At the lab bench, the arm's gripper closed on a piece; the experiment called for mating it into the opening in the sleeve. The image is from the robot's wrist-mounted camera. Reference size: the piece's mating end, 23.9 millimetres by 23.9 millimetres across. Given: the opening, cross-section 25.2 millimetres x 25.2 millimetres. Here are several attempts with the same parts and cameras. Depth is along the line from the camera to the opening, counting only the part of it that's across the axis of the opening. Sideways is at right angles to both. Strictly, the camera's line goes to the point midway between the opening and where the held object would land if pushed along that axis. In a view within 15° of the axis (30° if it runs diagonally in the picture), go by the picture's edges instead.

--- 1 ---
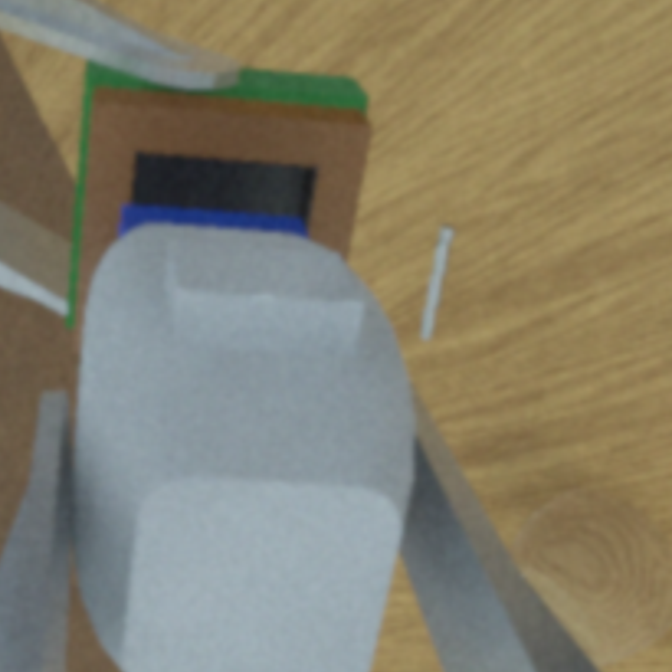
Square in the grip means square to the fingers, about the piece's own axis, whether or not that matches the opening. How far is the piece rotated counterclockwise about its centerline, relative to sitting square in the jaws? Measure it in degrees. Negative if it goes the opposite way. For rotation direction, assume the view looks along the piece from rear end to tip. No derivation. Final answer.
-7
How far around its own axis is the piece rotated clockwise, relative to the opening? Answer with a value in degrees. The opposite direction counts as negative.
0
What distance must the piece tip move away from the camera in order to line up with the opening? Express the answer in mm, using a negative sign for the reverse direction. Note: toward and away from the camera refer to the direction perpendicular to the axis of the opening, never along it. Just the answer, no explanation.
-2.4
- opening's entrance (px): (216, 243)

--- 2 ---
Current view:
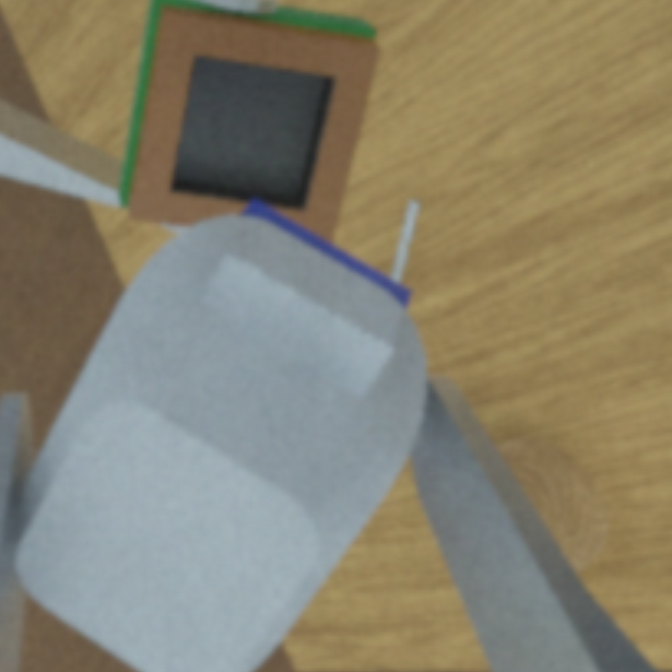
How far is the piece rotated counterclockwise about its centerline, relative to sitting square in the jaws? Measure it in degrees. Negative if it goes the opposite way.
-29
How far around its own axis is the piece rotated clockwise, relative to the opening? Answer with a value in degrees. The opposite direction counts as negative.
17
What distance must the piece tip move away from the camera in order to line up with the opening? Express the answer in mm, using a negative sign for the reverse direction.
-8.5
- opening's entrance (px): (251, 135)

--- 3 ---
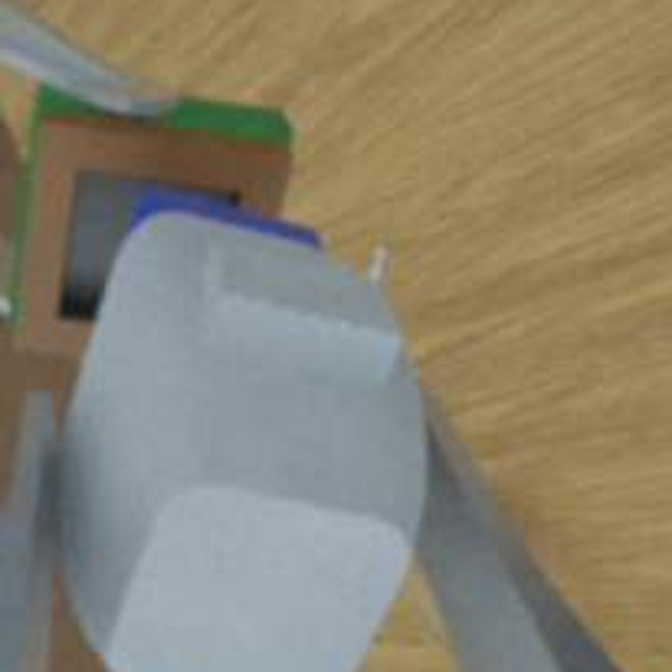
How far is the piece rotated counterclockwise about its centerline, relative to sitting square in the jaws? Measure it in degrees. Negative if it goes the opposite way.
-18
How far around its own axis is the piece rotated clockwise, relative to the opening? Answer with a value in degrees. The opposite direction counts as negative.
7
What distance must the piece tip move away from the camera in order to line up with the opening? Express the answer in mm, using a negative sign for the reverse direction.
5.0
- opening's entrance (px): (147, 256)

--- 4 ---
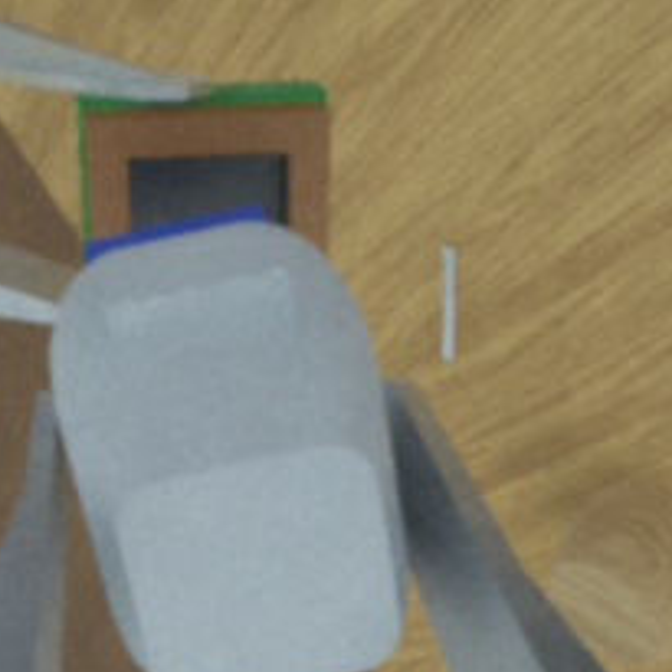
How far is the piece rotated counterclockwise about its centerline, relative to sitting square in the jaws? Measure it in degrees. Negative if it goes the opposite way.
10
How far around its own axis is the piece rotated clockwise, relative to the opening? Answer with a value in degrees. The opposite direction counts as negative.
-10
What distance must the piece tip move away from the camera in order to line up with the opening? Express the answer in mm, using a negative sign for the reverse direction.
-0.1
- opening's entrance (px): (209, 233)

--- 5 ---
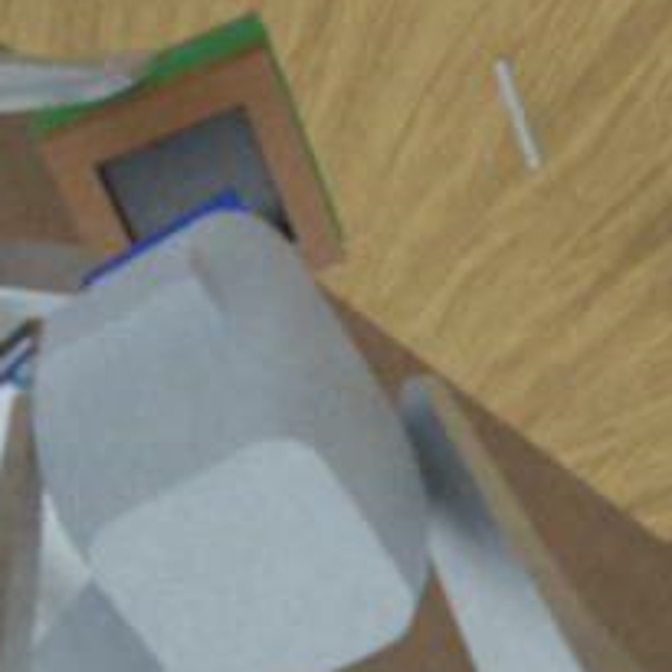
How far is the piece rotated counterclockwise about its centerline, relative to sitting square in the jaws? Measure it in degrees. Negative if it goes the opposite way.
31
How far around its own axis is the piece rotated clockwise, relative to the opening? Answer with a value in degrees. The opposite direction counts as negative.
-9
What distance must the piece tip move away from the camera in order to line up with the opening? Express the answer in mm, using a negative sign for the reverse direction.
-1.7
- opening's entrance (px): (197, 204)

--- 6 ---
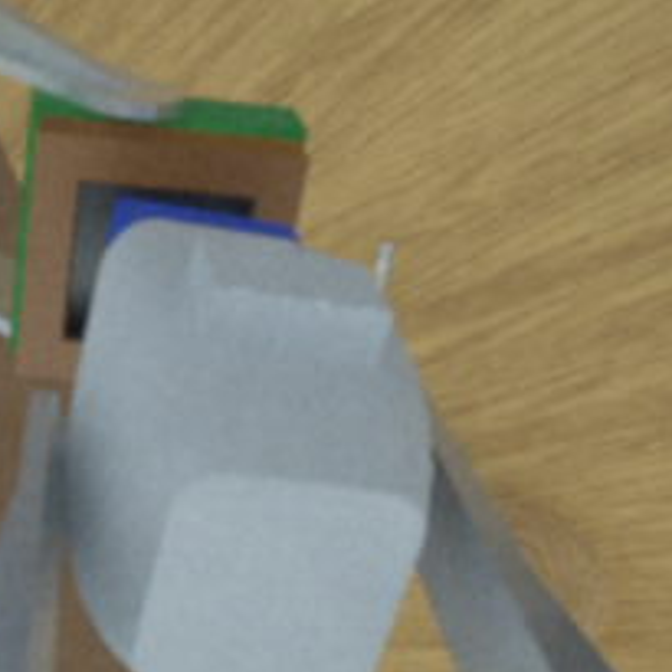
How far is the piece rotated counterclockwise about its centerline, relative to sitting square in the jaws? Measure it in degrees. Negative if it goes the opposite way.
-14
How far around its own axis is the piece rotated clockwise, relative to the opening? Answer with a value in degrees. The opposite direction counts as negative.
5
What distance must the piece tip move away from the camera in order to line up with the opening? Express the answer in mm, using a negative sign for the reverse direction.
1.6
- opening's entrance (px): (157, 271)

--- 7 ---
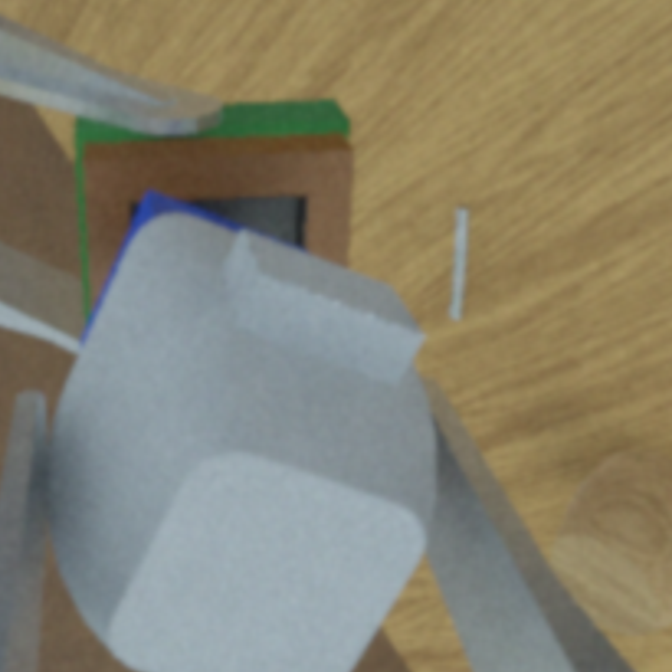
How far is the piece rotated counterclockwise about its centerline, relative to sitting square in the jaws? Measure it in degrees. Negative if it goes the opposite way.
-25
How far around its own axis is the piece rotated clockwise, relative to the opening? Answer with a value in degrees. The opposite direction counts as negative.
25
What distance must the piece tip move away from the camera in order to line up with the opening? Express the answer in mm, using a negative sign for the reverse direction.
4.5
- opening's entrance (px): (219, 279)

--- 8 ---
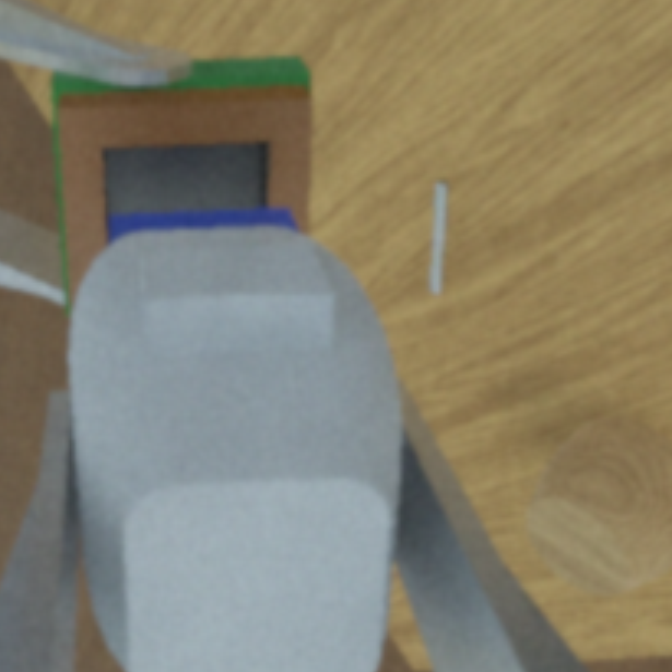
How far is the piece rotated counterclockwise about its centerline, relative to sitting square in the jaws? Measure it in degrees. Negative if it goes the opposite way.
0
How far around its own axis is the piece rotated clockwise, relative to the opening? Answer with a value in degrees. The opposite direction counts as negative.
0
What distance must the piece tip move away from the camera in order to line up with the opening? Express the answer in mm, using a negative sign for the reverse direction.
0.0
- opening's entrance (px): (187, 222)
